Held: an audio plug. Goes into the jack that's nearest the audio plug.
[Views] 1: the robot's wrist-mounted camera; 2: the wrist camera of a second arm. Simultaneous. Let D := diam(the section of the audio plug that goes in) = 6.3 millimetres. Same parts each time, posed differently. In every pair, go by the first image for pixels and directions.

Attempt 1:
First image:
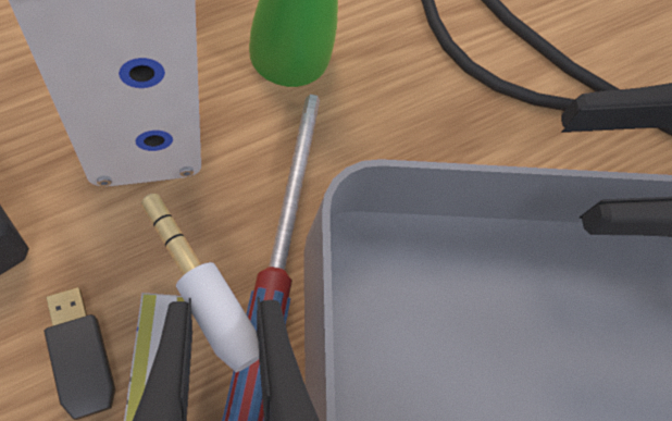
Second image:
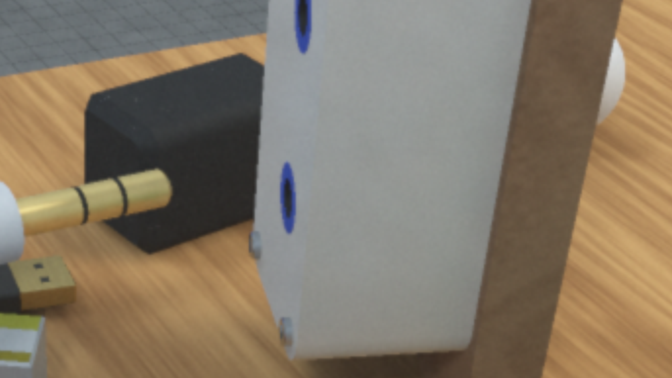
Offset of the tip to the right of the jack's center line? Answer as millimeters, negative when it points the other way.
-3.8

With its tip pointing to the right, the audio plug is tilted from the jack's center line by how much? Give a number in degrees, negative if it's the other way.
-22

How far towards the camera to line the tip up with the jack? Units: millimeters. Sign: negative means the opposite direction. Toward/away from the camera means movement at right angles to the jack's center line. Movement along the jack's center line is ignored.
-0.9
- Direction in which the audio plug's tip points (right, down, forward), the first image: [-0.52, -0.80, 0.30]

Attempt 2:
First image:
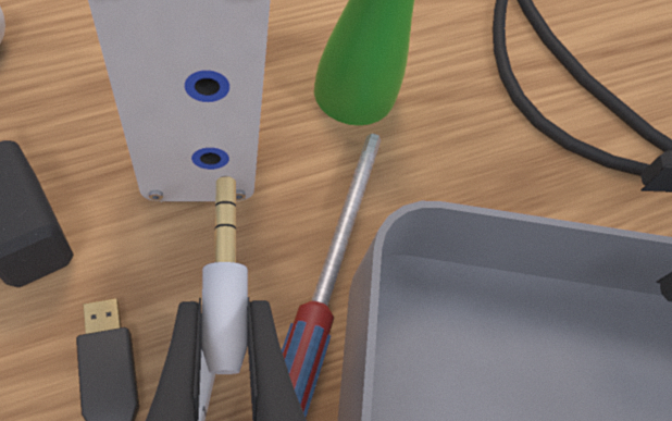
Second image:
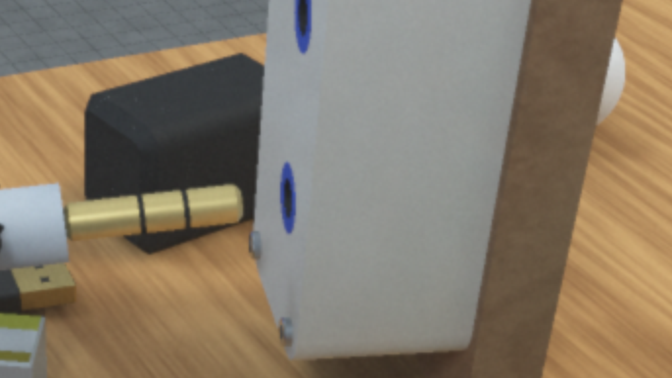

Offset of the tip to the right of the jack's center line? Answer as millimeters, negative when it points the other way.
4.9

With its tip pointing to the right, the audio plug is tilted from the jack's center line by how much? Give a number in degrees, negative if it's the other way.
1

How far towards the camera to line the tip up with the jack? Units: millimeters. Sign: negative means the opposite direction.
-2.3
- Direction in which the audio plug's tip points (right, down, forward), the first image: [0.00, -0.94, 0.33]

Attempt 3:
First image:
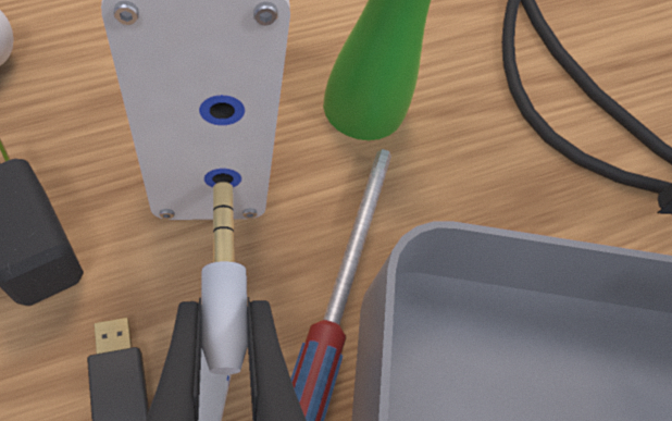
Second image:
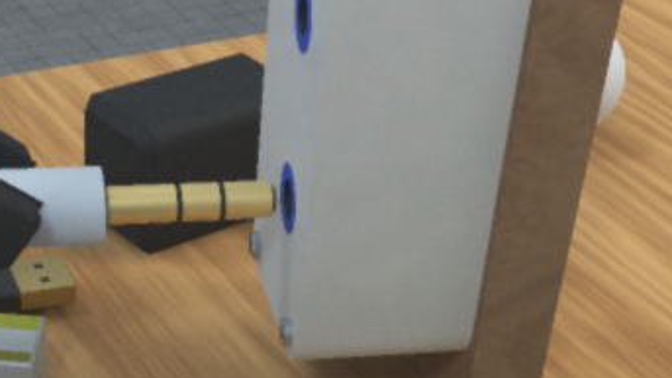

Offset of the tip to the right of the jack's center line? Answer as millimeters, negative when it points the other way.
0.0

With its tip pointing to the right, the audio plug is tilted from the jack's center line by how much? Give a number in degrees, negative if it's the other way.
0

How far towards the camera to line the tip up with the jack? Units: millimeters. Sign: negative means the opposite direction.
0.0
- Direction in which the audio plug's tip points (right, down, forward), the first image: [-0.03, -0.91, 0.41]
